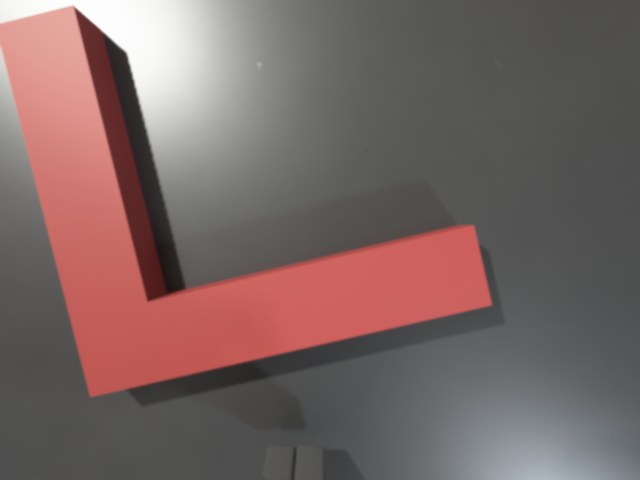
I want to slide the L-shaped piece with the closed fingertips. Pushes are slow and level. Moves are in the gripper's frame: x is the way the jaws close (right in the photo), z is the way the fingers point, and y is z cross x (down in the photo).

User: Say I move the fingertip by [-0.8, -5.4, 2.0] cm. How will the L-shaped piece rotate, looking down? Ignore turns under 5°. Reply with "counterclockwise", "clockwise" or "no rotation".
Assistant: counterclockwise
